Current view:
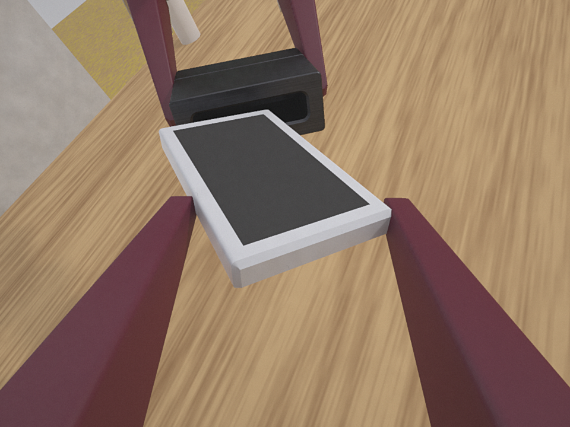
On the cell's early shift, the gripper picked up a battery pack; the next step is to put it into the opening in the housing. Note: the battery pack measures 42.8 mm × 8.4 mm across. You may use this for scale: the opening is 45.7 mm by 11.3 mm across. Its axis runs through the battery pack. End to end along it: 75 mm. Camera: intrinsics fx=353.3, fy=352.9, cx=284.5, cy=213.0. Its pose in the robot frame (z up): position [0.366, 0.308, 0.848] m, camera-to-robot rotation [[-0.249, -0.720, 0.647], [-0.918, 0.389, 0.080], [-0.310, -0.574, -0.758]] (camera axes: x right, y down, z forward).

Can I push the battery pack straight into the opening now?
No. Swing the battery pack's rear end 17 degrees to the left and 3 degrees nearer to the camera, pivoting on its tip. Twist it 8 degrees anticlockwise, as seen from its rear end. Shift the battery pack 14 mm to the right. Then guide it straight in.
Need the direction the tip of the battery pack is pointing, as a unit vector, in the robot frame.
[0.96, 0.26, -0.07]
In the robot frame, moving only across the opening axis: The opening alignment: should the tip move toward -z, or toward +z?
-z
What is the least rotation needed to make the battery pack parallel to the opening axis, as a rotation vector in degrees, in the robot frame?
[-3, 7, -15]
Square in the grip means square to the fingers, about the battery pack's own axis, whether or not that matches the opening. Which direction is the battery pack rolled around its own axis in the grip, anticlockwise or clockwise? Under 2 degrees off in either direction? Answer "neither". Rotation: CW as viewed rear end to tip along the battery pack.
neither
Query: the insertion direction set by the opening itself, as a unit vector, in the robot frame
[0.98, 0.00, -0.20]
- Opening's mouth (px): [251, 117]
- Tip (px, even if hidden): [217, 127]
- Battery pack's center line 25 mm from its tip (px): [241, 156]
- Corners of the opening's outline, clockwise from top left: [190, 115], [306, 91], [308, 118], [199, 141]
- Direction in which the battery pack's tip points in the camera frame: [-0.46, -0.55, 0.70]
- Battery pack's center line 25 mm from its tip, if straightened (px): [219, 158]
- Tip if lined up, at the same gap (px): [253, 123]
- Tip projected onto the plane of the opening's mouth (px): [216, 121]
